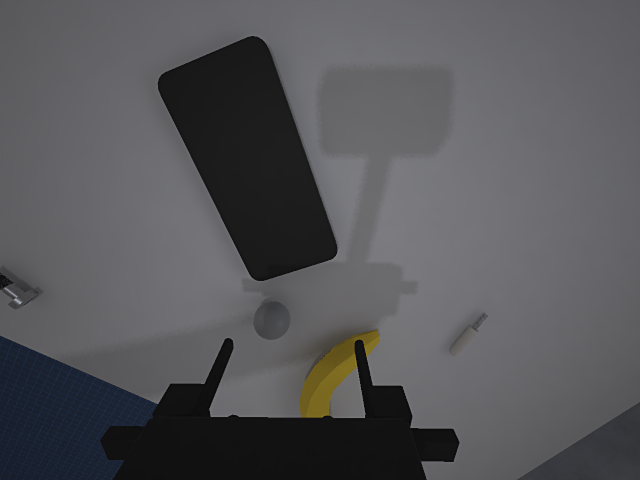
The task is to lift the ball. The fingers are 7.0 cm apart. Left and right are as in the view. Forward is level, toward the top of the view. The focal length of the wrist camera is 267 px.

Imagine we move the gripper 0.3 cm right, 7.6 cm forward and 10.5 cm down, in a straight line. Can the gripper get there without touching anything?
No.

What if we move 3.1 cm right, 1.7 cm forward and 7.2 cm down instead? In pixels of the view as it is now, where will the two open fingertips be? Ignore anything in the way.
[295, 262] and [382, 263]

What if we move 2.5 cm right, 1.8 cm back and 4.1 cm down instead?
[286, 322] and [379, 324]

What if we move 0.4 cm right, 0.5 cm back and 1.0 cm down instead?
[245, 338] and [357, 339]

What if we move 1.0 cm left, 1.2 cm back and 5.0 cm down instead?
[242, 309] and [333, 310]

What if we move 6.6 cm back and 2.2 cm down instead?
[252, 392] and [346, 393]

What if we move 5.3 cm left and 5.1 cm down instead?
[183, 295] and [276, 296]

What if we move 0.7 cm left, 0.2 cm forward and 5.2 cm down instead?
[244, 291] and [336, 293]
